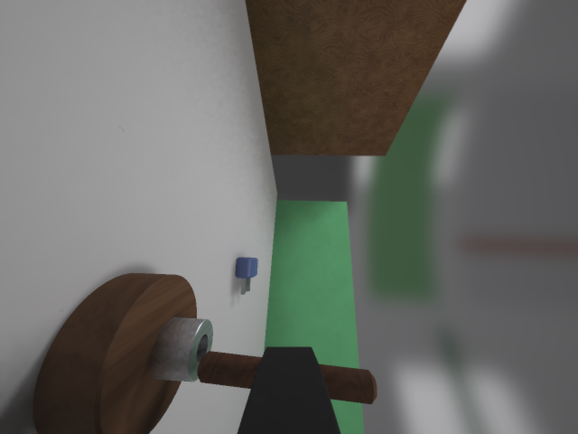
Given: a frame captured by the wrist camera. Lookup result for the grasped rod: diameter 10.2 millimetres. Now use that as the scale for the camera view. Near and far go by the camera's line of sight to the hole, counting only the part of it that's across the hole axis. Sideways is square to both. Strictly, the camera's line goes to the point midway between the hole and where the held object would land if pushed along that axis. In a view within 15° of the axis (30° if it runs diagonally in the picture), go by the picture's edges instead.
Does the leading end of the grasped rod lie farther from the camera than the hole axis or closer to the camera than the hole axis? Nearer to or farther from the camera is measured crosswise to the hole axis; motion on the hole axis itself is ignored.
closer
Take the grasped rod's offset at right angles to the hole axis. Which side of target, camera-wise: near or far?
Near.
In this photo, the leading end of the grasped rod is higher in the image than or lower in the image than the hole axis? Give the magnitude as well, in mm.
6 mm lower
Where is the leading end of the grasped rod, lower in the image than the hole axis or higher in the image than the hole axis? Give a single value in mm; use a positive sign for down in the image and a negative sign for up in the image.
6
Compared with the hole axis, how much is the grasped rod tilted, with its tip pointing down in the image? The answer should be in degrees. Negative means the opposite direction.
-2.6
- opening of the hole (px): (202, 348)
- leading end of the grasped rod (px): (201, 365)
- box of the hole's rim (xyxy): [196, 334, 208, 363]
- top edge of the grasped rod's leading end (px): (203, 355)
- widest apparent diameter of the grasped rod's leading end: 21 px
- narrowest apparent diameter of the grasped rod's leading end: 5 px
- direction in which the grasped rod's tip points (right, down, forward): [-1.00, -0.08, 0.06]
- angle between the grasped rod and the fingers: 84.9°
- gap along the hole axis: 2 mm
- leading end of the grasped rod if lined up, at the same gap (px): (207, 348)
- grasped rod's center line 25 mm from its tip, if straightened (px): (265, 369)
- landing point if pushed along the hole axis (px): (196, 365)
